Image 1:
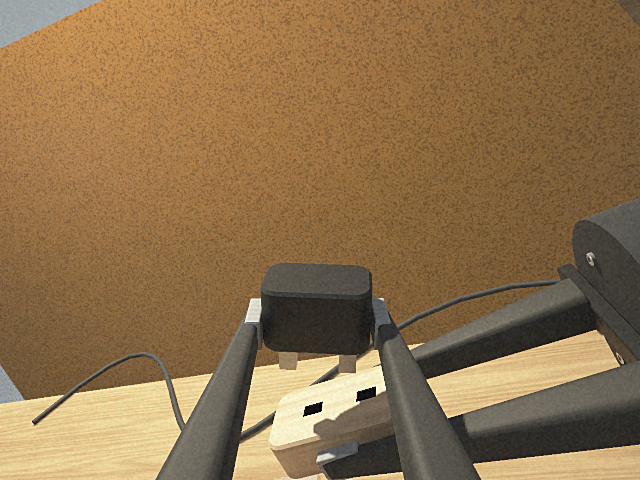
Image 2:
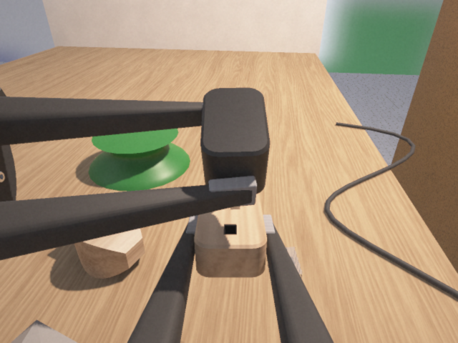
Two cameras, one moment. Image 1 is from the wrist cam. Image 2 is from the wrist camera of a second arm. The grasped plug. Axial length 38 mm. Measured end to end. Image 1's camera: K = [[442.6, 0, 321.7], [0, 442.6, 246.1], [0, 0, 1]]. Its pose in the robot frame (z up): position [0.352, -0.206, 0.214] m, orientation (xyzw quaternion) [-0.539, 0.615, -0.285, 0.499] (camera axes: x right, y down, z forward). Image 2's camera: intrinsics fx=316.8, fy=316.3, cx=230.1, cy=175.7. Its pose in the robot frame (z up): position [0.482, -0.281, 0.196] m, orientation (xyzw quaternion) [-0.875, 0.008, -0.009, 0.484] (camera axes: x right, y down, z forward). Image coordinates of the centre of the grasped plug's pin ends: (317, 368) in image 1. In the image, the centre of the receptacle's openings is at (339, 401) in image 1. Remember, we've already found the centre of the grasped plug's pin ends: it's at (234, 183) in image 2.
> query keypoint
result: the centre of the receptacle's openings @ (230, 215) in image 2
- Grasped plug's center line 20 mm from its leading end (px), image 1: (317, 323)
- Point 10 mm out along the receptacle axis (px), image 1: (328, 381)
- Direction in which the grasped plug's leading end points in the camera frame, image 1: [0.00, 0.91, 0.41]
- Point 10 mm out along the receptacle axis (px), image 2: (230, 196)
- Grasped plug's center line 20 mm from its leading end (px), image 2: (234, 152)
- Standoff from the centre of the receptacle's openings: 15.5 mm
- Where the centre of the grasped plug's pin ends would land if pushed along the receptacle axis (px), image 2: (234, 213)
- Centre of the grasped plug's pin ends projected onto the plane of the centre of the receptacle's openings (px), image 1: (334, 399)
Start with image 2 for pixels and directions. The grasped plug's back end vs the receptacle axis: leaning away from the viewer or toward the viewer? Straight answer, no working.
Toward
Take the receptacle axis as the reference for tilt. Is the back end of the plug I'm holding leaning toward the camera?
Yes.
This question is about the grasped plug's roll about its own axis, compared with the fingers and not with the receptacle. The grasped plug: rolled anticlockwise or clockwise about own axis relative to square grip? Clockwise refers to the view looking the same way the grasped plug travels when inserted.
Clockwise
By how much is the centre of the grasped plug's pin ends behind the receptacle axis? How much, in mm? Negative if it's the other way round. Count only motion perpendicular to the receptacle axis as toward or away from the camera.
2.1
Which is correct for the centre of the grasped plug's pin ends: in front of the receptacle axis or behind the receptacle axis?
Behind
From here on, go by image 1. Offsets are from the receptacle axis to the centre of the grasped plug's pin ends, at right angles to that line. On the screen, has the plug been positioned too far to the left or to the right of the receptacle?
It has been positioned too far to the left.
